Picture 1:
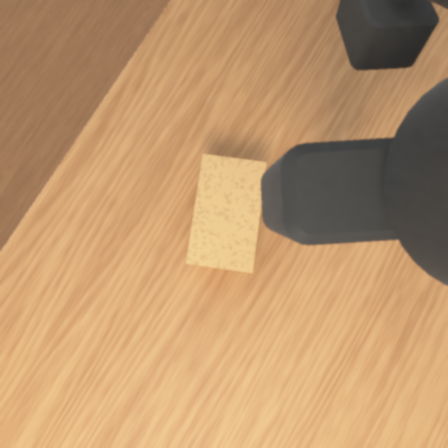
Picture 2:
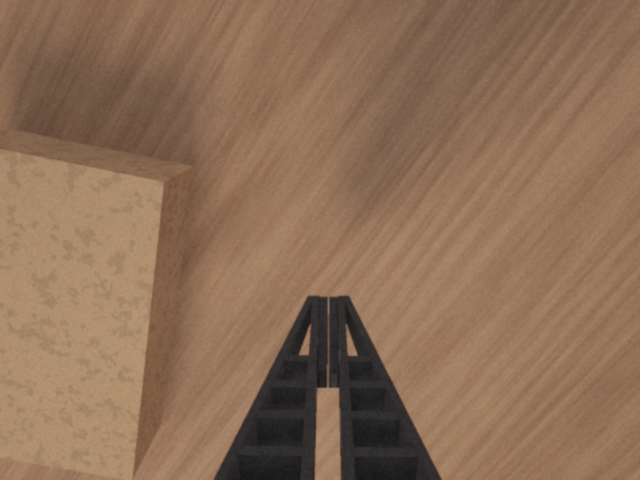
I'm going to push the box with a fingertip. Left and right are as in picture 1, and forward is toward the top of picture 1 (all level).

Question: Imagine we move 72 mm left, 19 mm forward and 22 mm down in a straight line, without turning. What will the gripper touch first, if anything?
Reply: The box
